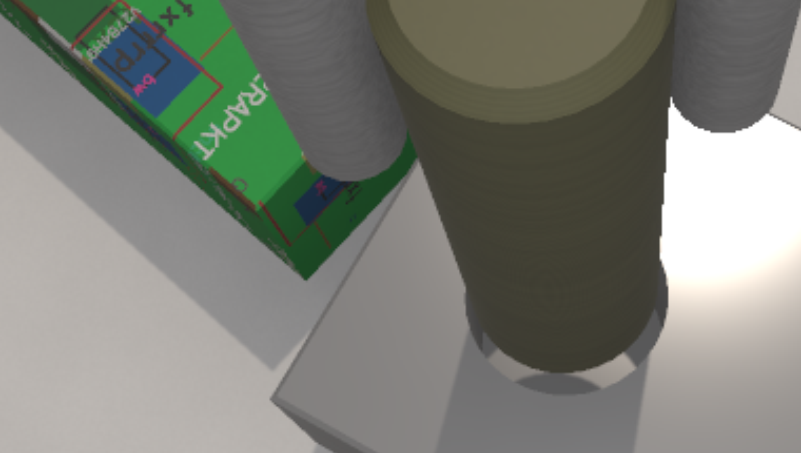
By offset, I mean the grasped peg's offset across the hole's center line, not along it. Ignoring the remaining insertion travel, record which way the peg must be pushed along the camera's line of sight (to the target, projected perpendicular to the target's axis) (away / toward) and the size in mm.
Away, 1.0 mm

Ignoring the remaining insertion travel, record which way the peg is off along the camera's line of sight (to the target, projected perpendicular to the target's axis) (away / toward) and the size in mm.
Toward, 1.0 mm
